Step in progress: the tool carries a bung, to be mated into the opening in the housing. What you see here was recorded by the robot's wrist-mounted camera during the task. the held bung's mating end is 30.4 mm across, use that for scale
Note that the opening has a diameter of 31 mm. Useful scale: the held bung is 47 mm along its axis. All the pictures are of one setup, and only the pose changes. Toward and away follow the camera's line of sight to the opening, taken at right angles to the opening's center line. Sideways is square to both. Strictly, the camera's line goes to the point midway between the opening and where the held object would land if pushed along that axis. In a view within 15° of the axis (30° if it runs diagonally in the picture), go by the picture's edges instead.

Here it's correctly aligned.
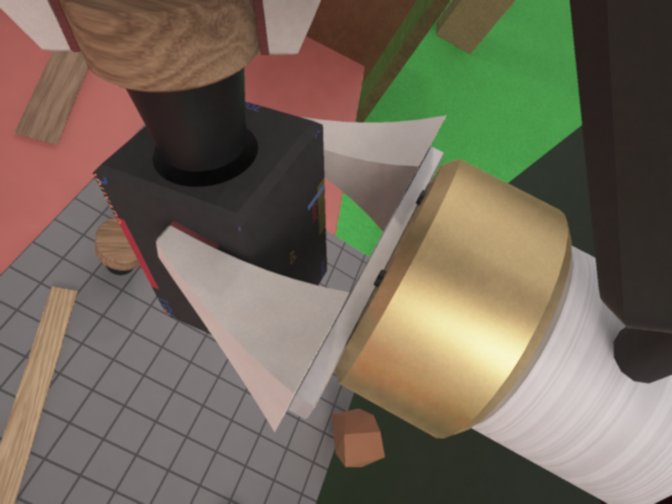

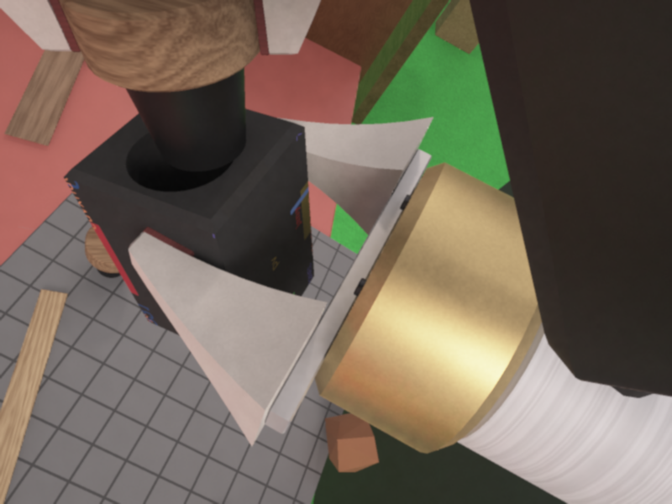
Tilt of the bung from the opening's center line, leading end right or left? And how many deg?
0°

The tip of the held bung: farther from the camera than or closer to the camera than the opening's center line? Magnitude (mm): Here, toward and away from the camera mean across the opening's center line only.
2.6 mm farther

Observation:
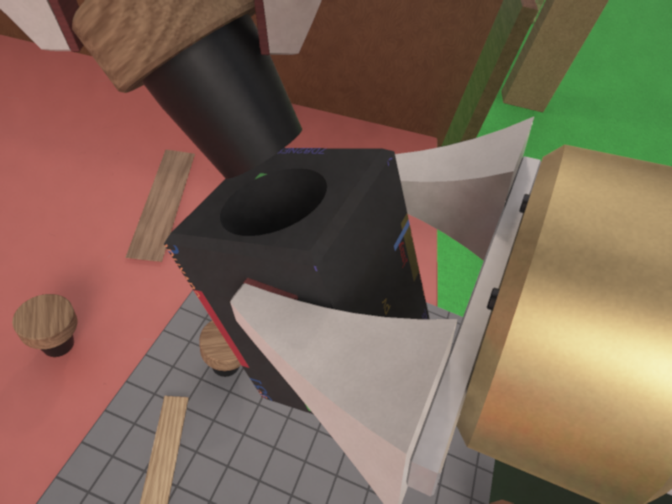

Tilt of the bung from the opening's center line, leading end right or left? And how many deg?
11° right

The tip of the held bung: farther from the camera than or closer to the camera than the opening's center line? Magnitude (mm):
5.4 mm farther

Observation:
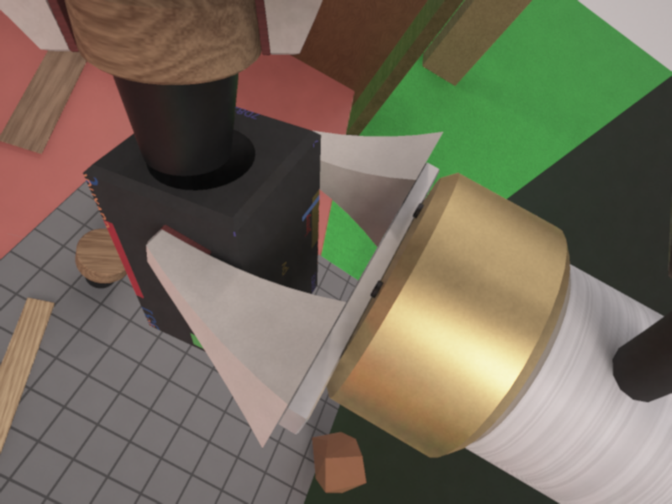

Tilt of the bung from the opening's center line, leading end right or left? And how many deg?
4° left

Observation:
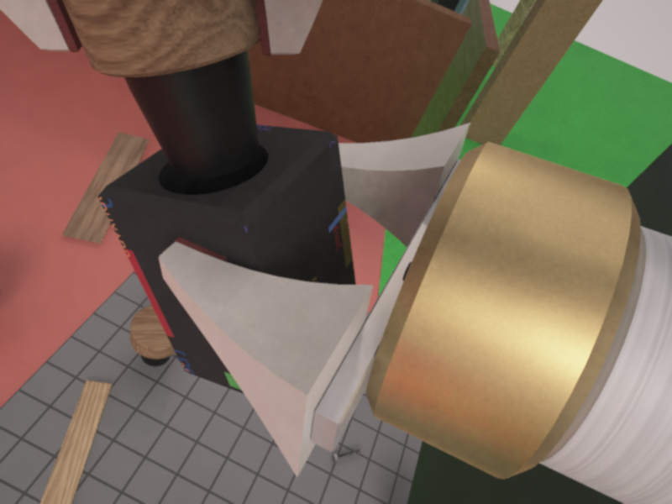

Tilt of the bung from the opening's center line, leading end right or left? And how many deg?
1° right

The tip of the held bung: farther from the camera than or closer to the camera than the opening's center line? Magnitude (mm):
2.3 mm farther

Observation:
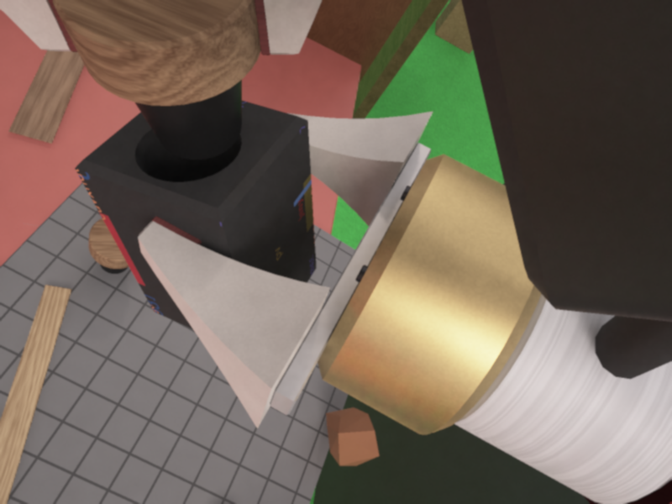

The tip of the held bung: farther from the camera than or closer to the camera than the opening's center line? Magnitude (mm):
4.5 mm farther

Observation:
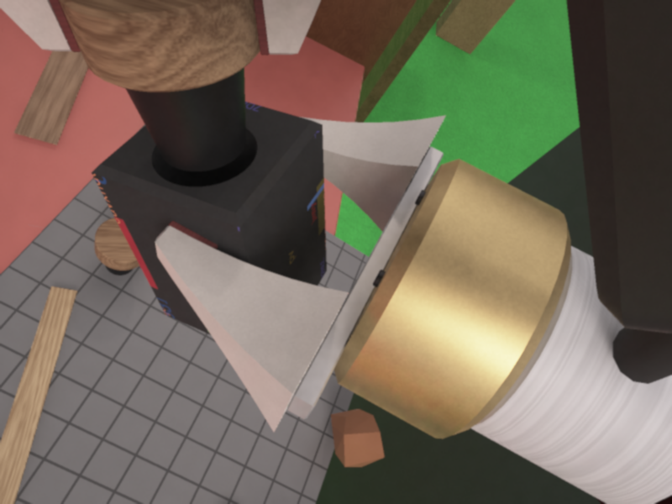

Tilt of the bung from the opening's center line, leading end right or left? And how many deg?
0°

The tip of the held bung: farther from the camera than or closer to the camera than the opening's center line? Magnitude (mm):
0.0 mm
